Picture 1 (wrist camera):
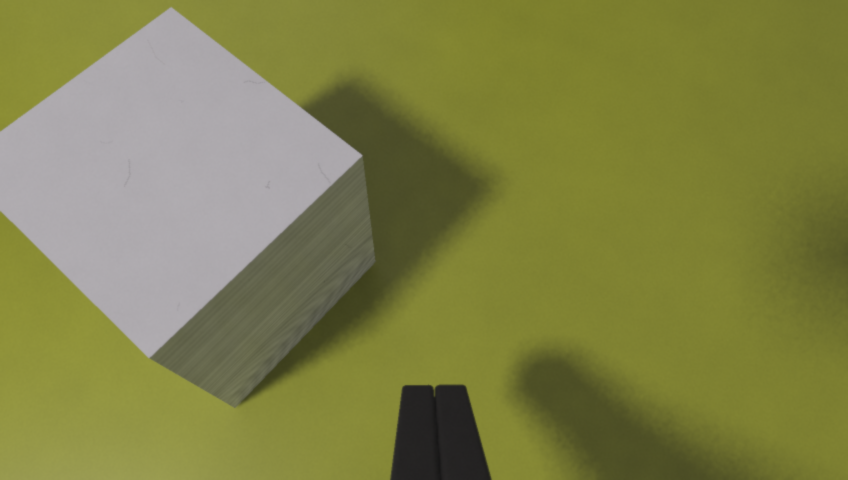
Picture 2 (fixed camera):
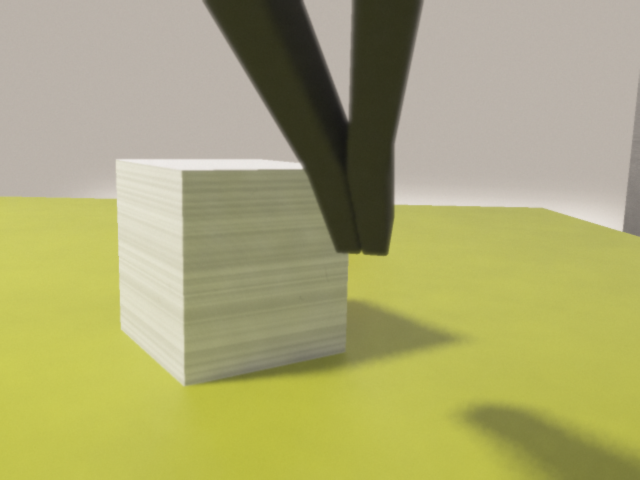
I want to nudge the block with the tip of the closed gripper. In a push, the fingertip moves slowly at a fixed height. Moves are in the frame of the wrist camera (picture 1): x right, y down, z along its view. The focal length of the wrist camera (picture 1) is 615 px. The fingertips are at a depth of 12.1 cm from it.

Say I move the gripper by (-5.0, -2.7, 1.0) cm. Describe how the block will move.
It slides, and turns clockwise by about 15° (seen from above).
